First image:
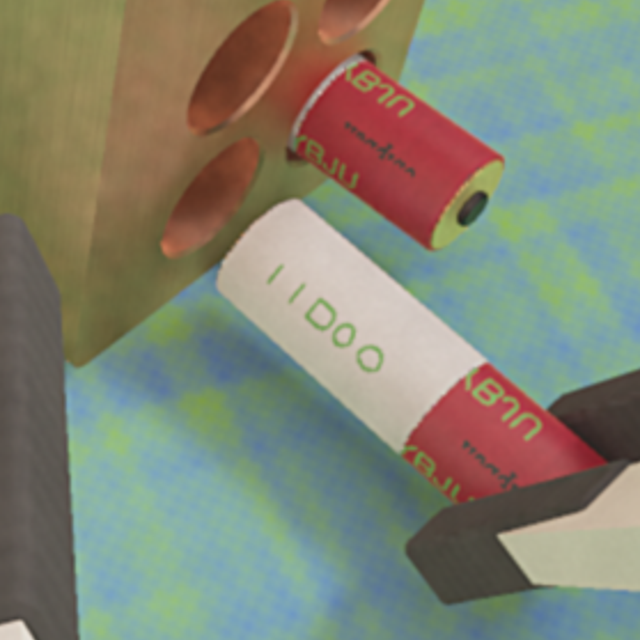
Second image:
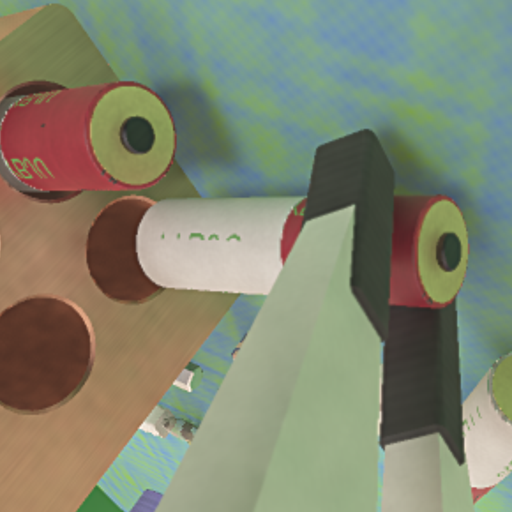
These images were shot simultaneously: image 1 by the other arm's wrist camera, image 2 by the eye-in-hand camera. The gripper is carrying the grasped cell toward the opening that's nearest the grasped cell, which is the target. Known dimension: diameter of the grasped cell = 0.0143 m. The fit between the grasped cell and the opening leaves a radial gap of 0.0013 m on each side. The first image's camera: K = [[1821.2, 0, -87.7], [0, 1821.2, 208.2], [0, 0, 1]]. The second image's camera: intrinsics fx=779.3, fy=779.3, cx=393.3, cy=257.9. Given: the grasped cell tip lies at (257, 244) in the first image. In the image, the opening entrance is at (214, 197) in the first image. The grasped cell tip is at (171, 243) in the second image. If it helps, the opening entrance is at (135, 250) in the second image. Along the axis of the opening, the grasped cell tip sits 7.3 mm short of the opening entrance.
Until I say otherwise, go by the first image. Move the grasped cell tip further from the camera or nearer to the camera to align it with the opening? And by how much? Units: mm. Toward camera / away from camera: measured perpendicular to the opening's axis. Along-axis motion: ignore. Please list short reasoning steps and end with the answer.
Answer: The first image: tip at (257, 244), opening at (214, 197)
The second image: tip at (171, 243), opening at (135, 250)
Let g be the gap along the axis, d the offset away from the first image's camera, and s the offset downward in the first image
s ≈ 1.2 mm
In the first image it looks 7.4 mm out along the axis: 0.93 g + 0.36 d = 7.4
In the second image it looks -1.5 mm across the axis (down is positive): -0.99 d + 0.12 s = -1.5
Solving: g = 7.3 mm, d = 1.7 mm
So: 1.7 mm nearer
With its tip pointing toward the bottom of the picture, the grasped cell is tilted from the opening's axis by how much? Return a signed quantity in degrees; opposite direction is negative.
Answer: -3
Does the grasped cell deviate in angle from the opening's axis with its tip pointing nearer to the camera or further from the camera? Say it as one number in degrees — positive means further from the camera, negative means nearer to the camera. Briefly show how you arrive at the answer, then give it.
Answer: If it were straight, the grasped cell would be seen about 71° from end-on
It's seen about 72° from end-on
Its tail end leans 72 - 71 = 1° further from the camera, so its tip points nearer to the camera
So: -1
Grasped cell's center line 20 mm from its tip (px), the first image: (384, 356)
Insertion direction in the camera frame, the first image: [-0.66, -0.58, 0.47]
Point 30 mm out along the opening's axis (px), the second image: (265, 258)
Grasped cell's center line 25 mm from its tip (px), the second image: (291, 246)
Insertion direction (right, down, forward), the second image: [-0.81, -0.04, 0.59]
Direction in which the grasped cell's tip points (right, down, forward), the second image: [-0.84, -0.03, 0.54]
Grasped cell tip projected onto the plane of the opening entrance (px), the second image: (142, 241)
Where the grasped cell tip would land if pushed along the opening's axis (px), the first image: (212, 208)
